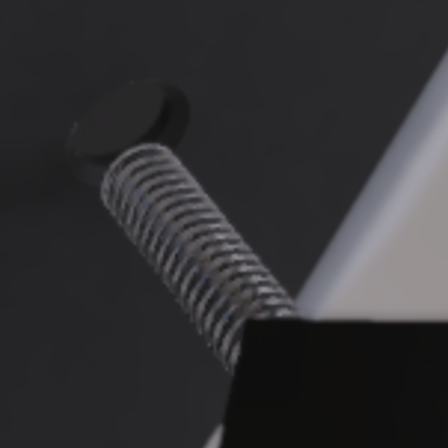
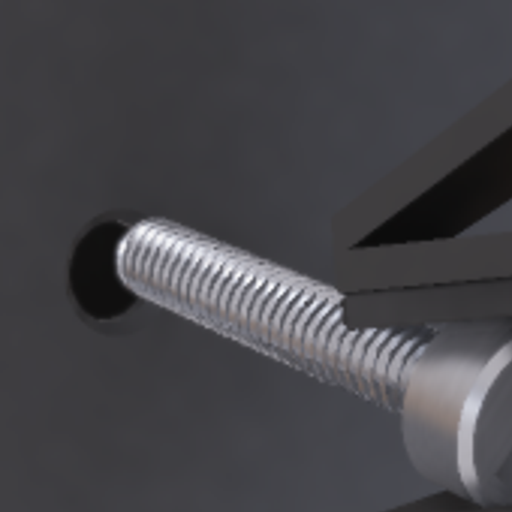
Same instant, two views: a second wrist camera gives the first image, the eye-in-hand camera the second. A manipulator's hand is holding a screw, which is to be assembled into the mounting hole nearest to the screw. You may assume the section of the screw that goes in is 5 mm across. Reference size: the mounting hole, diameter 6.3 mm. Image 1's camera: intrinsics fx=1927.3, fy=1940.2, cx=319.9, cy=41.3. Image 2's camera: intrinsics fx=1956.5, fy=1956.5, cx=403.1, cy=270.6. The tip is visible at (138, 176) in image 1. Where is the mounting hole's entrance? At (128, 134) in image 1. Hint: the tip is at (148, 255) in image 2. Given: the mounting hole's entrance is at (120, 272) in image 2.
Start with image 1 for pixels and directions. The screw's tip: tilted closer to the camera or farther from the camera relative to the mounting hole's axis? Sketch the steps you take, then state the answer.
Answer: Tip at (138, 176)
10 mm back along its center line: (214, 275)
If it were straight, that would be at (217, 296)
The difference has a component of 16.6 px closer to the camera
At about 10.61 px/mm, that's 16.6 / 10.61 = 1.6 mm
Its back end leans asin(1.6 / 10) = 9° that way, so its tip points farther from the camera
Answer: Farther

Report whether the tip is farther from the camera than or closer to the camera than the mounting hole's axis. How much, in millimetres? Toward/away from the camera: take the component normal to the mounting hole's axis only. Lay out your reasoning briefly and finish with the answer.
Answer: Image 1: tip at (138, 176), mounting hole at (128, 134)
Image 2: tip at (148, 255), mounting hole at (120, 272)
Let g be the gap along the axis, d the offset away from image 1's camera, and s the offset to the right in image 1
s ≈ -0.9 mm
In image 1 it looks 2.3 mm out along the axis: 0.77 g + 0.64 d = 2.3
In image 2 it looks -1.3 mm across the axis (down is positive): -0.9 d + 0.44 s = -1.3
Solving: g = 2.2 mm, d = 1.0 mm
Answer: 1.0 mm farther
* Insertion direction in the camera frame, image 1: [-0.49, -0.60, 0.63]
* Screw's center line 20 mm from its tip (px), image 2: (350, 343)
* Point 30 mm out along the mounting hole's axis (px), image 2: (441, 321)
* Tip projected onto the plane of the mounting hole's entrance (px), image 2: (129, 252)
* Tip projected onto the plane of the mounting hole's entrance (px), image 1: (121, 152)
